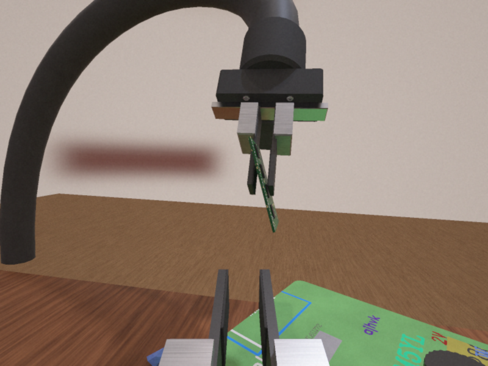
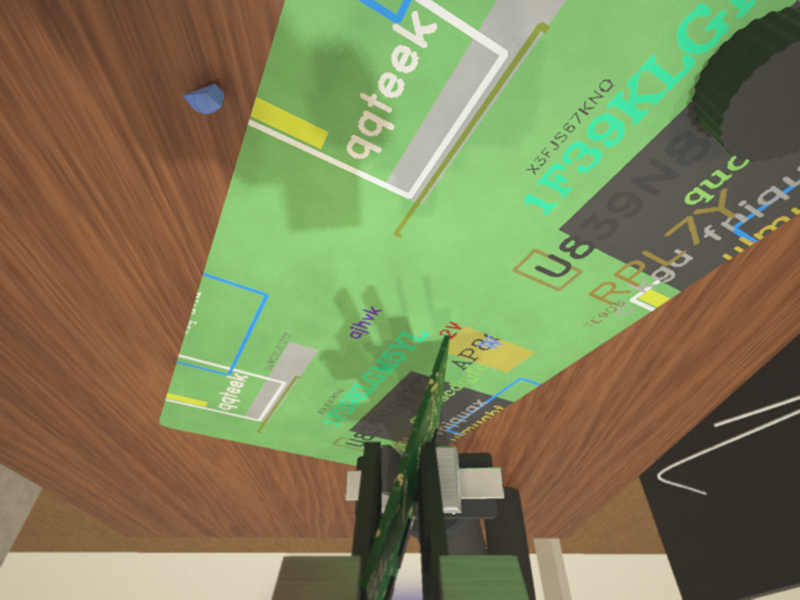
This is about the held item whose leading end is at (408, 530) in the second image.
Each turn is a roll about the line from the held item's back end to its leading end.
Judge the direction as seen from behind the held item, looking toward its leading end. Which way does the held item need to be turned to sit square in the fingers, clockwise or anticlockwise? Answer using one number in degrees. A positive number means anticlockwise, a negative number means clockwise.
18
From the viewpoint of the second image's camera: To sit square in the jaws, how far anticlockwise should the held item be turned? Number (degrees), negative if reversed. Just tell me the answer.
18
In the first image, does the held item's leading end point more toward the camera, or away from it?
toward
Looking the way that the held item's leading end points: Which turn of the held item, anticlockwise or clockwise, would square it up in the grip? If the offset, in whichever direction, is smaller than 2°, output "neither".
anticlockwise
